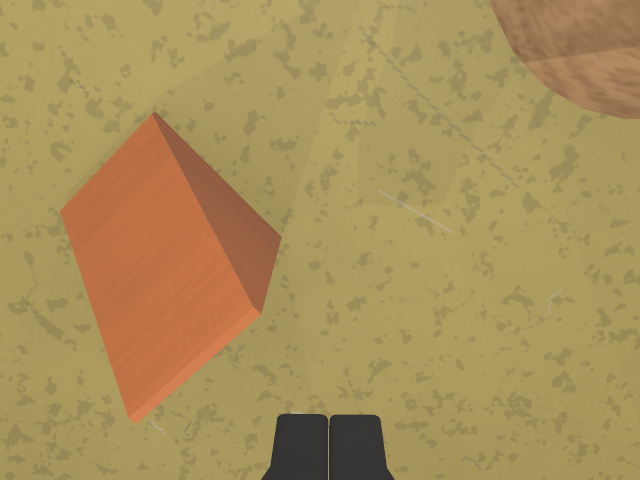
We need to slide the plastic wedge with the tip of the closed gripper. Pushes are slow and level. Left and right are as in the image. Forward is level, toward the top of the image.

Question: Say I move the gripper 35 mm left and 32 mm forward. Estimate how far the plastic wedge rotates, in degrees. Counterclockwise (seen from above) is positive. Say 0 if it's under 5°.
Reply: 0
